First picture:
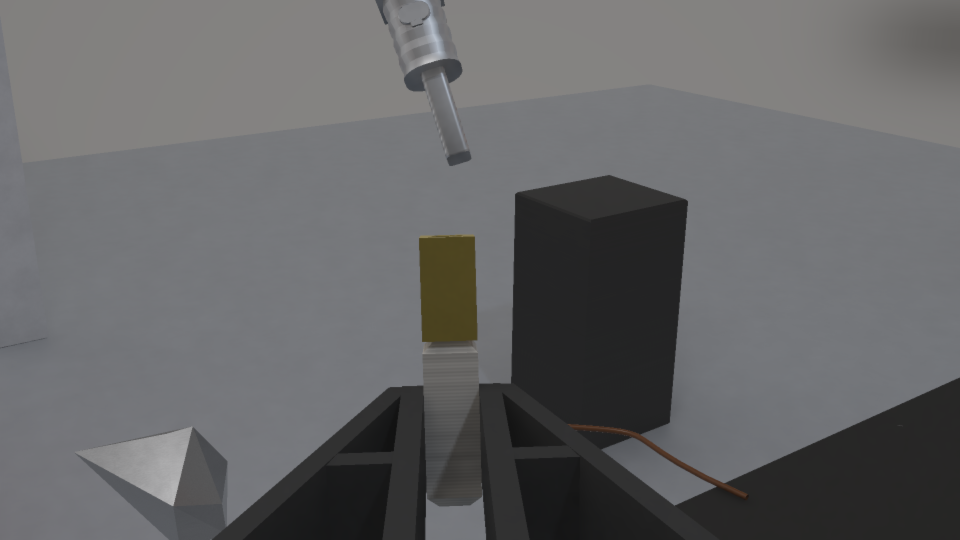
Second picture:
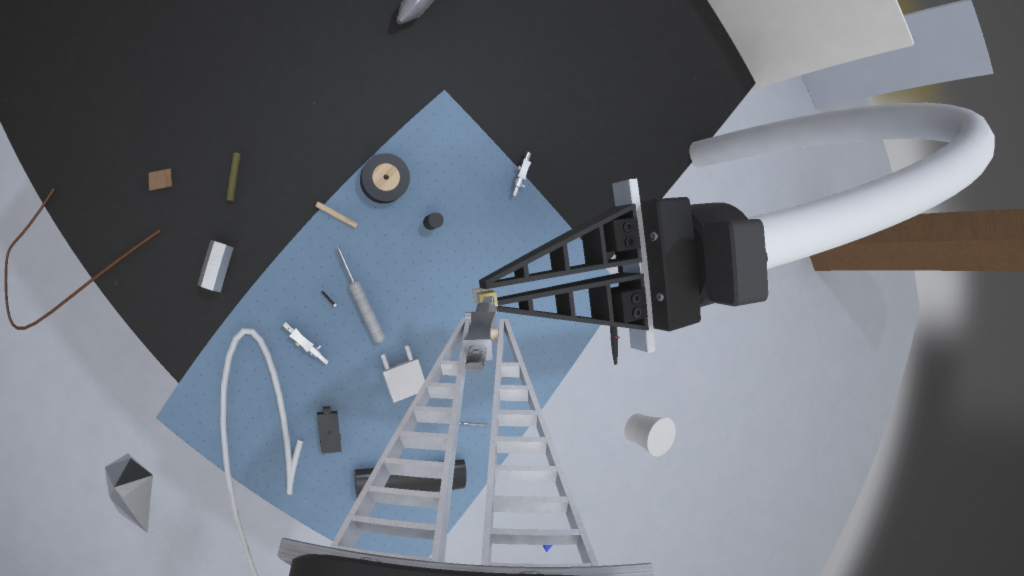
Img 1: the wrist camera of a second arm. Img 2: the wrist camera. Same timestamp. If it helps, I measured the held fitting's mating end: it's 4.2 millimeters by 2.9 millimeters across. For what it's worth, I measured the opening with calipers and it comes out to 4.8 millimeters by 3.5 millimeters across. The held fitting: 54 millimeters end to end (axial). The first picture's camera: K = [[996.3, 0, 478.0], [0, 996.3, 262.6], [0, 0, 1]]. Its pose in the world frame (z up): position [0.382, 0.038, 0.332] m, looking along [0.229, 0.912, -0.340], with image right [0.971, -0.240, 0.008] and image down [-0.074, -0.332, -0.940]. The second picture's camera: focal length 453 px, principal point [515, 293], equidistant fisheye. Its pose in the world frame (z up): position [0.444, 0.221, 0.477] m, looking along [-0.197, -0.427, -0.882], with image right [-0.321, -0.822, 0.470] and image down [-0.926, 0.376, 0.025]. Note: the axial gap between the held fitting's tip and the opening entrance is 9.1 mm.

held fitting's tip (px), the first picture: [459, 158]
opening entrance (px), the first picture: [446, 236]
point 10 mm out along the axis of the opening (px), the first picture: [444, 150]
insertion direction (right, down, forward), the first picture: [0.03, 1.00, 0.06]
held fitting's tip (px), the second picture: [488, 299]
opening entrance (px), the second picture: [488, 300]
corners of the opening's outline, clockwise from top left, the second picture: [482, 297], [493, 295], [494, 303], [483, 305]
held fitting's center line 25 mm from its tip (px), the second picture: [483, 325]
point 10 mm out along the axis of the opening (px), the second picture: [492, 303]
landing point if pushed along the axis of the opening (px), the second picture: [485, 297]
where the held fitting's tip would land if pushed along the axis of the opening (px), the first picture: [461, 235]
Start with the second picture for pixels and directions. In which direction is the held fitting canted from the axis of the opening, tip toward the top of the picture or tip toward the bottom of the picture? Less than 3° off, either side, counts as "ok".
up
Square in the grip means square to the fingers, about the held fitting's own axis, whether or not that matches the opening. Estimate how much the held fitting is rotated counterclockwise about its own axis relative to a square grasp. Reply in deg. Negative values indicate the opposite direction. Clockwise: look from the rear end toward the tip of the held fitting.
3
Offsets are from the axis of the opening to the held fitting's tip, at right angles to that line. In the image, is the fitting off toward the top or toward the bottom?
Top
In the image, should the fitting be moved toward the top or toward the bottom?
Bottom
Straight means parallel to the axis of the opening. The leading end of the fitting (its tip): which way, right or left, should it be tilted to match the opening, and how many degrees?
Left, 13°
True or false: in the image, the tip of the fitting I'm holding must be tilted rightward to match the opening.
False
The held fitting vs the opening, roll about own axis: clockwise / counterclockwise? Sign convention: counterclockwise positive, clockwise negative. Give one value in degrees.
-4
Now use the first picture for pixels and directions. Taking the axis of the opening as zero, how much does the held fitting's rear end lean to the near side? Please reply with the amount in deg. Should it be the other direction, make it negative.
-16
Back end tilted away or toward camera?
away
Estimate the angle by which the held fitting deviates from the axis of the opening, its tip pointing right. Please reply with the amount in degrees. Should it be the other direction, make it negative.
15
